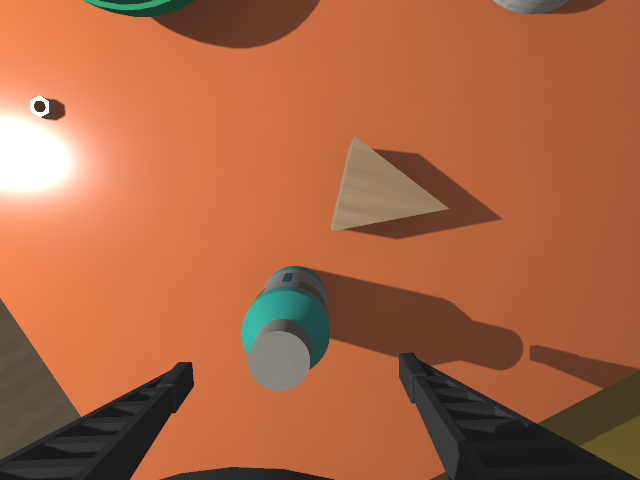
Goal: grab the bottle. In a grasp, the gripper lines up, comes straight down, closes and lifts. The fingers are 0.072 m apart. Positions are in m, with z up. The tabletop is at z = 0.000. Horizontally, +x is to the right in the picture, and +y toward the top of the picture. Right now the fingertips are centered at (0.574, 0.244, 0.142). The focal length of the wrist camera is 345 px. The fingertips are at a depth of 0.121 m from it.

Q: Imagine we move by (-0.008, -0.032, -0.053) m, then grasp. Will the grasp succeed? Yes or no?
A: No

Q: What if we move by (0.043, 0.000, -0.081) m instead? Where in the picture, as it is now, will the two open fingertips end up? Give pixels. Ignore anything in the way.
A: (317, 306) and (440, 301)

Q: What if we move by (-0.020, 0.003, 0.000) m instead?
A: (137, 365) and (342, 356)
